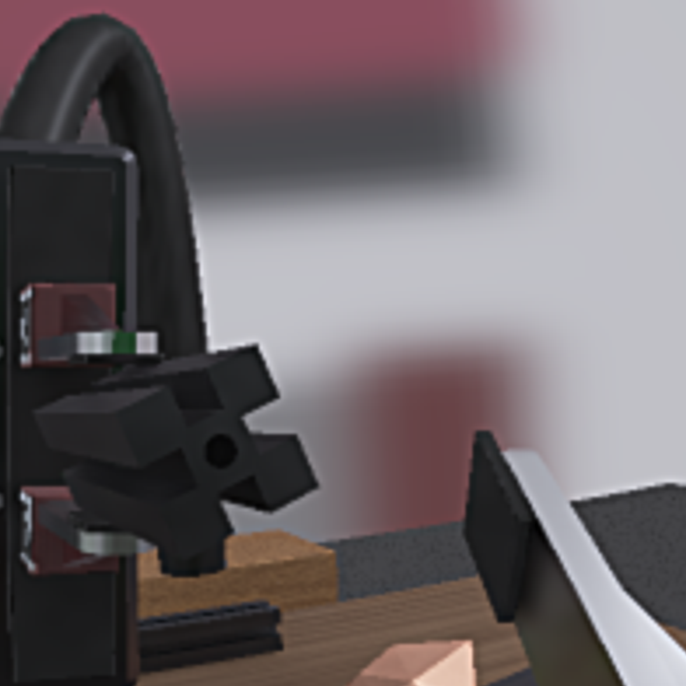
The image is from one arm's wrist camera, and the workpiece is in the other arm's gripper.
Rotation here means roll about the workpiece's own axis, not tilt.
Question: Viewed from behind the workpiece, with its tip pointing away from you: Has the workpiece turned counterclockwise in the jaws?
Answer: no
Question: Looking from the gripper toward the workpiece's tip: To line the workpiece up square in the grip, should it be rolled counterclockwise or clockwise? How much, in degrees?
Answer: 25° counterclockwise
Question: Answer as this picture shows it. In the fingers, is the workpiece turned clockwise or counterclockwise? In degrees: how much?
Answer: 25° counterclockwise
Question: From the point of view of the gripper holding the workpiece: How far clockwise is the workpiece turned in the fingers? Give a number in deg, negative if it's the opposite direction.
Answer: +25
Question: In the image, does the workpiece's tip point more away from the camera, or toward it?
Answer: toward
